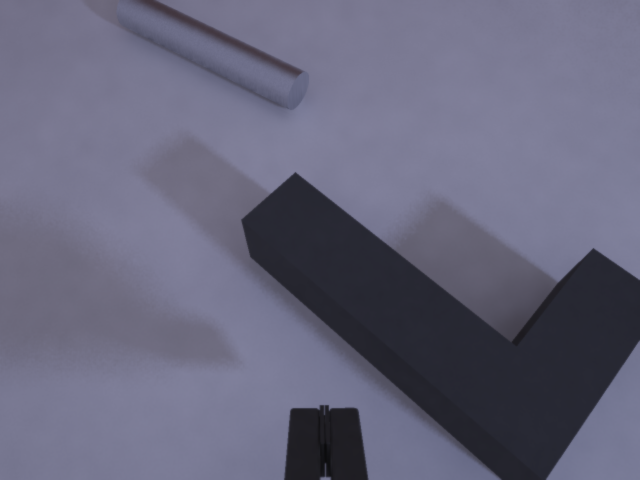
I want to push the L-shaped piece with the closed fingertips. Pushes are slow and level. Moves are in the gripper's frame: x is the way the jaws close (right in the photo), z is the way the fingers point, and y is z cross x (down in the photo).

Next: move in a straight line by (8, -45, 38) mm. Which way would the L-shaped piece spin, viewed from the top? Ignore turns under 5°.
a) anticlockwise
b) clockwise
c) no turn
b

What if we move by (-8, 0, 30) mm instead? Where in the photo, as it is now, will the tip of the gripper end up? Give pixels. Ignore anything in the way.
(299, 373)

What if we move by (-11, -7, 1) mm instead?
(288, 396)
